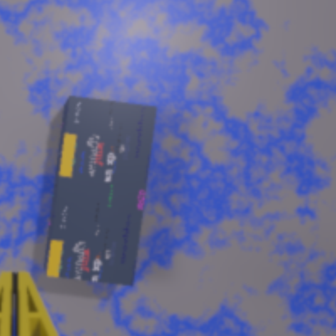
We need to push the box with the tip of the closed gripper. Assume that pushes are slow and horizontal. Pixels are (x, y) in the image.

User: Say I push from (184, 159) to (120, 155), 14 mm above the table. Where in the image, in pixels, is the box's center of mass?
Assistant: (97, 191)

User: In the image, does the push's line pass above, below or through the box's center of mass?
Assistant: Above it

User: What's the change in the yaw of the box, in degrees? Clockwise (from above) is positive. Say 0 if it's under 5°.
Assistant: -16
